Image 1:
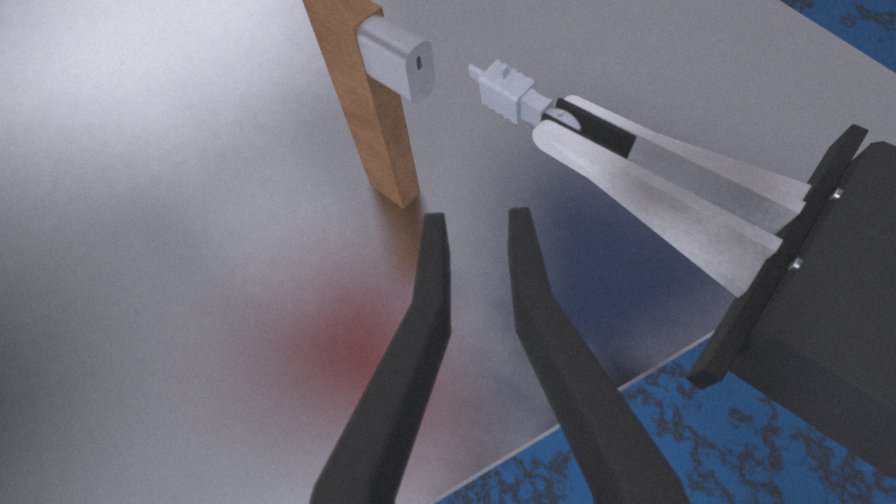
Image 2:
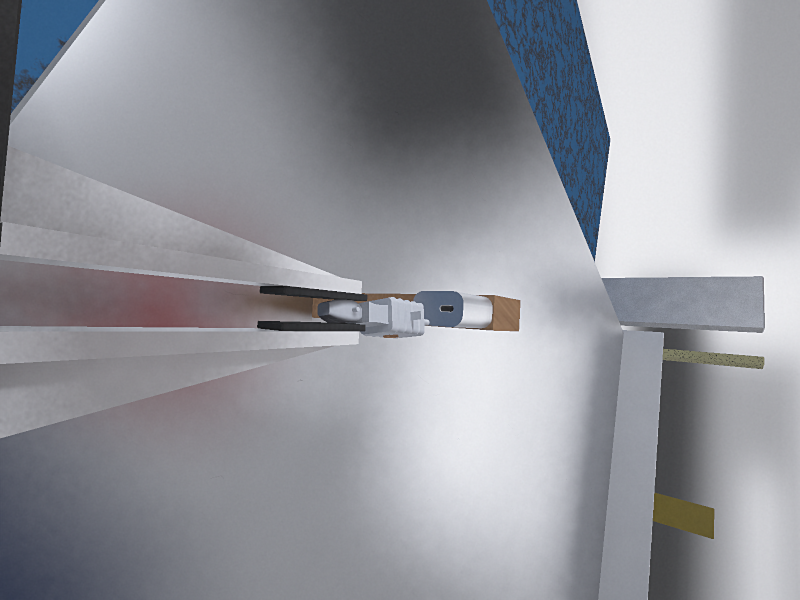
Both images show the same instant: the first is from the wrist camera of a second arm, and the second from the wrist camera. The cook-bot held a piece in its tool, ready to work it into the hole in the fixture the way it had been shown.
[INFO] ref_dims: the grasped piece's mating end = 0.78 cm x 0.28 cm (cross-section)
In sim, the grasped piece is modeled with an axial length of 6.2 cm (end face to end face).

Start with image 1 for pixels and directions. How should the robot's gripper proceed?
Swing the piece's back end 2° toward the top of the picture and 2° to the far side, pivoting on its tip. Twist it 9° clockwise, as seen from its back end. Shift the piece 8.6 mm toward the bottom of the picture and 2.9 mm to the near side. Then push it straight in.

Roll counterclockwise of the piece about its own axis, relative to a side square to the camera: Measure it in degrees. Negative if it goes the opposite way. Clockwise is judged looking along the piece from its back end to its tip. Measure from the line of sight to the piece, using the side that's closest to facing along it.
-32

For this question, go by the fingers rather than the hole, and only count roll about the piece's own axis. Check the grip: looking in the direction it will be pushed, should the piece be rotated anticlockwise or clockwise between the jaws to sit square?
It should be rotated clockwise between the jaws.

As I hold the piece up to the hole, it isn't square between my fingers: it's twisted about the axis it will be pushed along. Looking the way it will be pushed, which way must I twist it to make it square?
Clockwise
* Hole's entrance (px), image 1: (419, 63)
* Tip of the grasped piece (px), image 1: (470, 70)
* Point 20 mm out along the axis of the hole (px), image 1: (449, 80)
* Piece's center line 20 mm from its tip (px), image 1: (502, 89)
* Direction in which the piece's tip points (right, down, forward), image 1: [-0.71, -0.60, 0.38]
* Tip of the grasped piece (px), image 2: (422, 323)
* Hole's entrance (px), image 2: (446, 308)
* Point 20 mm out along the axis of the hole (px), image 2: (425, 306)
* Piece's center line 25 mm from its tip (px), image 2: (389, 318)
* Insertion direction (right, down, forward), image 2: [0.61, 0.08, 0.79]
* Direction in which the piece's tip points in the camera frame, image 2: [0.60, 0.13, 0.79]
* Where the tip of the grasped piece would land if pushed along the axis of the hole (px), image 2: (451, 324)
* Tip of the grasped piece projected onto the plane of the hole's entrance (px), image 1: (430, 48)

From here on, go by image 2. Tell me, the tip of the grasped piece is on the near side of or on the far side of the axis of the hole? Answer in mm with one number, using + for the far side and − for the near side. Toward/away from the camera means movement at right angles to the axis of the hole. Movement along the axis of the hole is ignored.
-3.7
